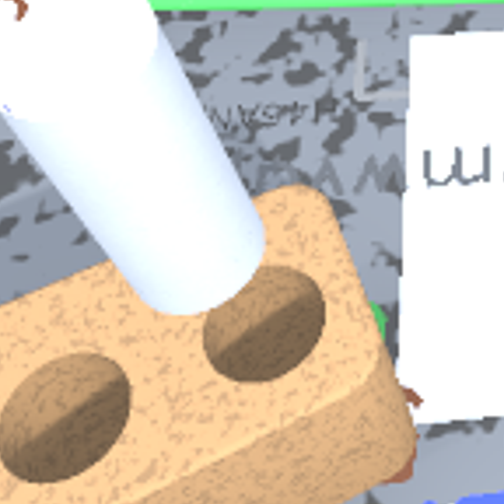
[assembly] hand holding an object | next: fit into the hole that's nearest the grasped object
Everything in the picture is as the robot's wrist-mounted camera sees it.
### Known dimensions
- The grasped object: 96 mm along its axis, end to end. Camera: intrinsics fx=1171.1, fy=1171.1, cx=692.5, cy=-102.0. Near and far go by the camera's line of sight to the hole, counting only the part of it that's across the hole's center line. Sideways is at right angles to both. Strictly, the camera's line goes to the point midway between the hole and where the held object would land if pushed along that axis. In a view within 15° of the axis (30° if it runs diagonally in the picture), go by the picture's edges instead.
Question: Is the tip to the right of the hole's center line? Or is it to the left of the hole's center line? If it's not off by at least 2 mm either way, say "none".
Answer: Left
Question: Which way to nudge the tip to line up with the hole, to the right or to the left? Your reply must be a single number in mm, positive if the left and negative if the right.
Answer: -2.6
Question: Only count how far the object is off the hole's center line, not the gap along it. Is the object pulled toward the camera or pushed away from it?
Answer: pulled
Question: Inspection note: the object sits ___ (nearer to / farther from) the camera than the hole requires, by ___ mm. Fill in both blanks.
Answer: Nearer to, 3.9 mm
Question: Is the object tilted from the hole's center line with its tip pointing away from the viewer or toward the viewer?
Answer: Toward
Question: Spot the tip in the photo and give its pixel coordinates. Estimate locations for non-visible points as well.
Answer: (200, 255)
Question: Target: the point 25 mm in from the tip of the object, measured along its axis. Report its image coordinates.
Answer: (140, 160)
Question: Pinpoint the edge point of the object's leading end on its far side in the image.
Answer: (176, 214)
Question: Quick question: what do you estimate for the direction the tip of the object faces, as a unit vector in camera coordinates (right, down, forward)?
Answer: [-0.02, 0.68, 0.74]
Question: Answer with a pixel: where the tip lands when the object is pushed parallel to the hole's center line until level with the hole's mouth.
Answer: (260, 352)
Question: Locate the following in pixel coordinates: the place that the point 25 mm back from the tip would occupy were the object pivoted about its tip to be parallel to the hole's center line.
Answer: (145, 165)
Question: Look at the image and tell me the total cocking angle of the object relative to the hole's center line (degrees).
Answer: 2
